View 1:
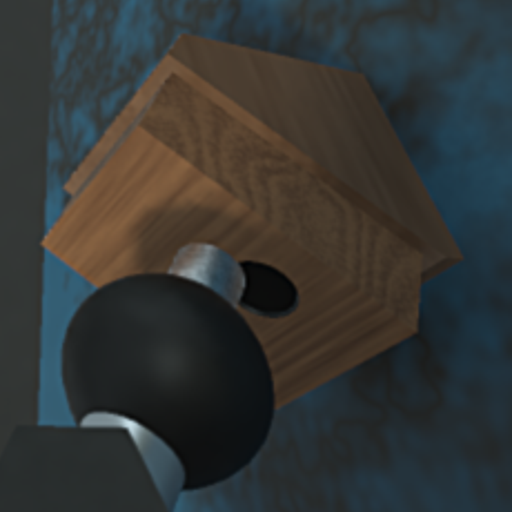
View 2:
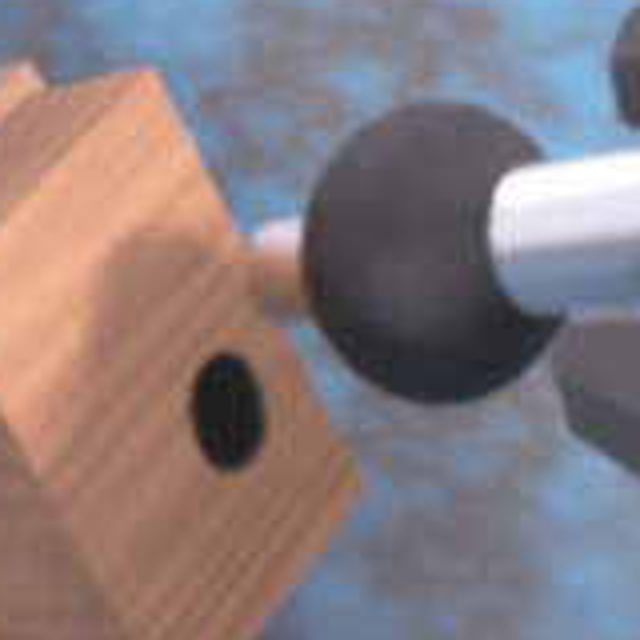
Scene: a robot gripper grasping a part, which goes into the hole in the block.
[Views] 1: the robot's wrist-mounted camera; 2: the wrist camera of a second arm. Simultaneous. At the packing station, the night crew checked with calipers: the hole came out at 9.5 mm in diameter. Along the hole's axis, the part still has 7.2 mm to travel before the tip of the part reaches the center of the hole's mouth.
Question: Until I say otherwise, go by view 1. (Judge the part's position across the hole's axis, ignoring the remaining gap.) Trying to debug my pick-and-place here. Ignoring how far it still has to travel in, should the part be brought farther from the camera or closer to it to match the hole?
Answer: Farther

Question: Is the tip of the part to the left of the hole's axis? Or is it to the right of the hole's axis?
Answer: Left

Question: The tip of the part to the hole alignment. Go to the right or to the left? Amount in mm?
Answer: Right, 6.7 mm
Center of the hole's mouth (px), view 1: [260, 289]
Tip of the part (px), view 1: [210, 269]
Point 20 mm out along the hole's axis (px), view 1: [221, 417]
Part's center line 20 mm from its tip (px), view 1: [150, 406]
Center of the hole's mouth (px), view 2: [229, 412]
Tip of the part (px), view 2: [279, 276]
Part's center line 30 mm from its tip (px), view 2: [590, 232]
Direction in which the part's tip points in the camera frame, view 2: [-0.66, 0.01, 0.75]
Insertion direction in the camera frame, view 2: [-0.69, 0.03, 0.73]
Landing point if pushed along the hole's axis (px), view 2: [211, 287]
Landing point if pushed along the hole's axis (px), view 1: [225, 230]

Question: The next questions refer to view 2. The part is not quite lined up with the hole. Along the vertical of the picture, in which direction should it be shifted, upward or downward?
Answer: Downward

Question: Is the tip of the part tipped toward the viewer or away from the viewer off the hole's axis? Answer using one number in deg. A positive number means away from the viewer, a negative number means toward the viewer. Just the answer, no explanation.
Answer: 2.5

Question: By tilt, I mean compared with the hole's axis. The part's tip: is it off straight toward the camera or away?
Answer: Away, by 2.5°.
